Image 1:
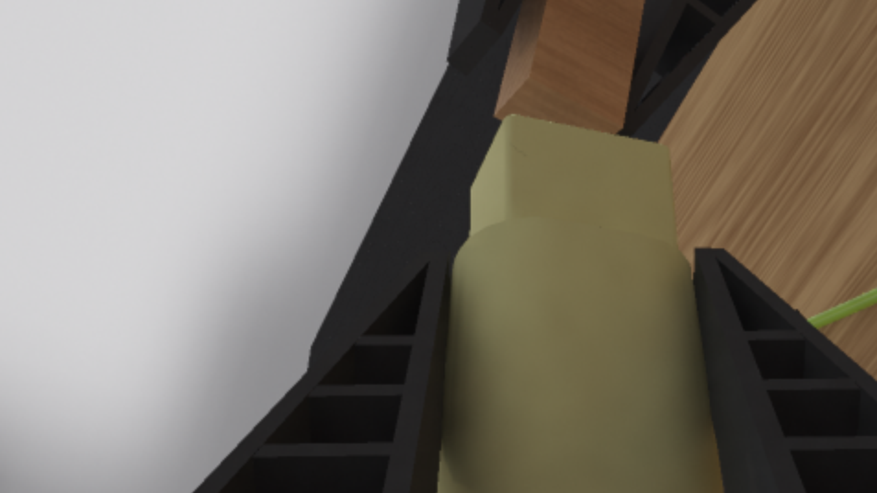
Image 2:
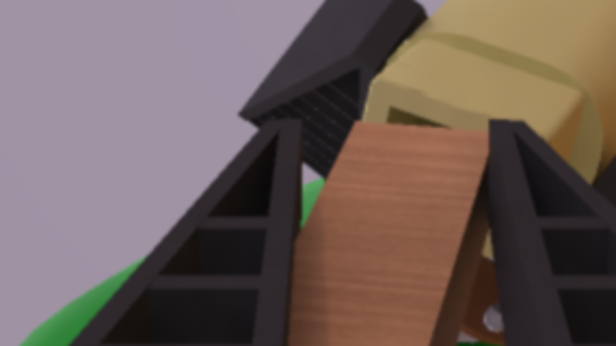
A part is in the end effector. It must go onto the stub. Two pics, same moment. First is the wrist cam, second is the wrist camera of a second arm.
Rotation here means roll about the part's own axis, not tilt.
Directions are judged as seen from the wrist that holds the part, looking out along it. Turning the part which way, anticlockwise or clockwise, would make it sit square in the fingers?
anticlockwise
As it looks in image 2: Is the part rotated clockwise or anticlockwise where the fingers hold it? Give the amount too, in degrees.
anticlockwise, 18 degrees
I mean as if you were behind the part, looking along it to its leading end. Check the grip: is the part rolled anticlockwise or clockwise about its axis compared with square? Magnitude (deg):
clockwise, 18 degrees
